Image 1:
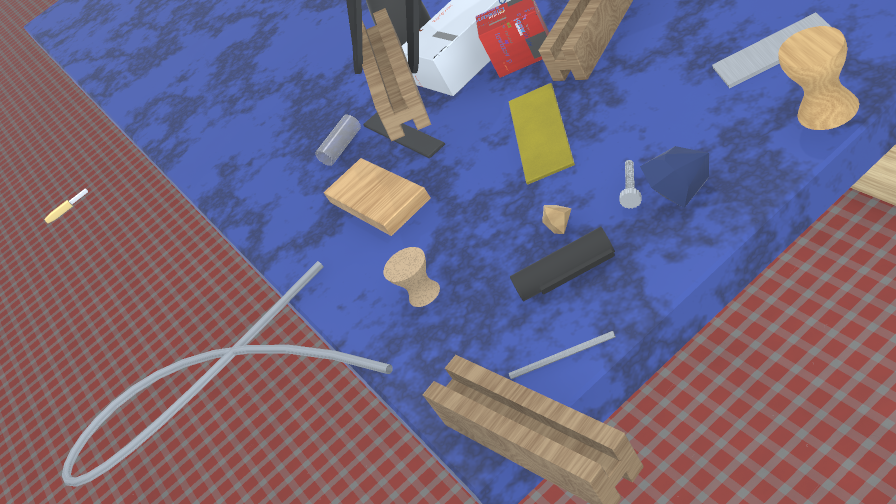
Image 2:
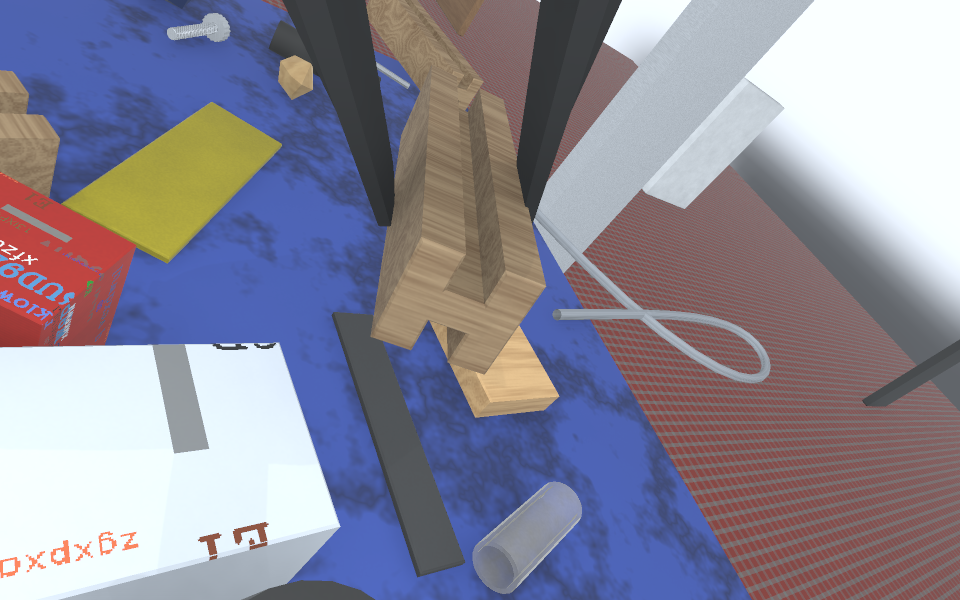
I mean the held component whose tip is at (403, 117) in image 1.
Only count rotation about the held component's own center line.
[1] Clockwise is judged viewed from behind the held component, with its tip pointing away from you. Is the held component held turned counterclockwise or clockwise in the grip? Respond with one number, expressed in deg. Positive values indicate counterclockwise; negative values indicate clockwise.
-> -25.9
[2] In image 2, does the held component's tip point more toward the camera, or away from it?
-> away
